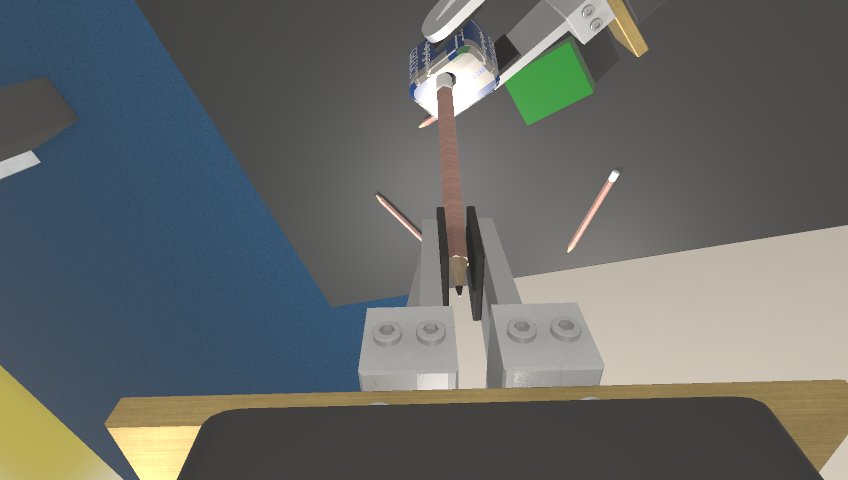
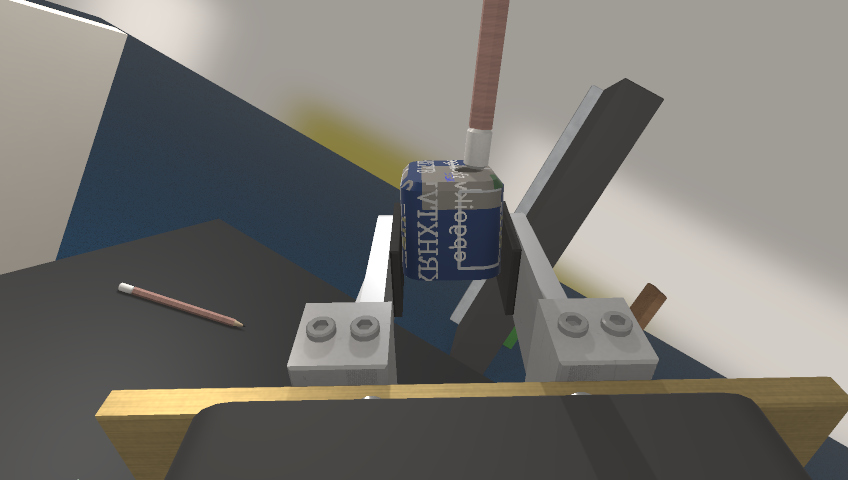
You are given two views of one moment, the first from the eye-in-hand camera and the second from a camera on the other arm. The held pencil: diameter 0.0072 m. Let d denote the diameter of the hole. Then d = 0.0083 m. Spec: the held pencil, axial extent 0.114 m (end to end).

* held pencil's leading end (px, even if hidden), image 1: (443, 79)
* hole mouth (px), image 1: (446, 80)
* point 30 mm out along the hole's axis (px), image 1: (450, 127)
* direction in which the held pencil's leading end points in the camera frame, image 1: [-0.01, -0.75, 0.66]
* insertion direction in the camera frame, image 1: [-0.02, -0.82, 0.57]
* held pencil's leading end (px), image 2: (475, 166)
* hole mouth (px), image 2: (468, 169)
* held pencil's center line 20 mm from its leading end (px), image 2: (484, 96)
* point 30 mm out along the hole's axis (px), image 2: (470, 60)
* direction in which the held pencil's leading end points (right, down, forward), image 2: [-0.08, 0.92, 0.39]
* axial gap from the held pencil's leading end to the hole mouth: 0.7 mm
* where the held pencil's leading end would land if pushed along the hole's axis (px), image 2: (475, 169)
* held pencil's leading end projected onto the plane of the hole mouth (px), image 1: (443, 78)

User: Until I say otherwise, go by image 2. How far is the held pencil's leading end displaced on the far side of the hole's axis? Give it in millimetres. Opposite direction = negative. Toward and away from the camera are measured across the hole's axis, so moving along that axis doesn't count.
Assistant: 0.4

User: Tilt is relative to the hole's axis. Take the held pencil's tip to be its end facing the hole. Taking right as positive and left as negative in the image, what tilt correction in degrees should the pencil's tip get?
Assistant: 6°

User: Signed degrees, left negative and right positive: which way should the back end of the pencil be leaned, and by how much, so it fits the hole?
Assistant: -6°

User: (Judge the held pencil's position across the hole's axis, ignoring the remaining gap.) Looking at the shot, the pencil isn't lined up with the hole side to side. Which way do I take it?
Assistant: Left

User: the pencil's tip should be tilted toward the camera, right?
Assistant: yes

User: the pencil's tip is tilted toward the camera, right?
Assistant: no
